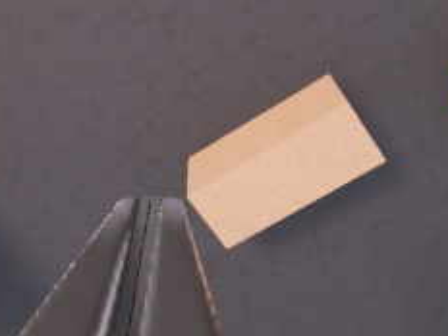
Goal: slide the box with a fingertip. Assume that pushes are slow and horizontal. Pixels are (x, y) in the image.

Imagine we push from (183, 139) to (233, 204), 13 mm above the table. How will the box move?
It slides, and turns counterclockwise by about 35° (seen from above).
